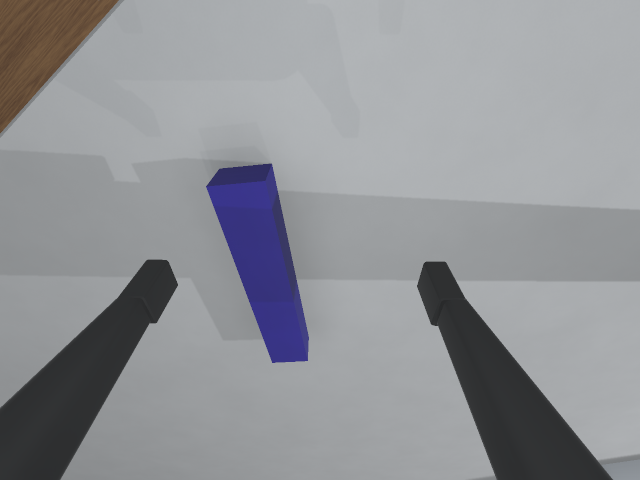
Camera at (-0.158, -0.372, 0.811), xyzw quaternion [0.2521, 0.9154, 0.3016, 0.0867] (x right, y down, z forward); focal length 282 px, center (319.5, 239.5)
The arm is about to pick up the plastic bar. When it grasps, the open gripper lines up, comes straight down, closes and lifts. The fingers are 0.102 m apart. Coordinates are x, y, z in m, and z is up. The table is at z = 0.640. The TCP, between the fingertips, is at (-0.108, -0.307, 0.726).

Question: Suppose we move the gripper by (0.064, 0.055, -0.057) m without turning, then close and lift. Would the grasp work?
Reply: No

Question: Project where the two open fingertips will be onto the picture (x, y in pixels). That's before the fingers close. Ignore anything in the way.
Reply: (203, 299) and (340, 300)

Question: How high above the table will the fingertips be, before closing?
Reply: 0.029 m

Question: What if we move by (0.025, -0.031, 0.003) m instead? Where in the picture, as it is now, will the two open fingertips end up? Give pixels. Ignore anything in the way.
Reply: (59, 251) and (330, 253)

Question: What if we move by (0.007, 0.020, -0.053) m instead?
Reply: (229, 237) and (396, 238)
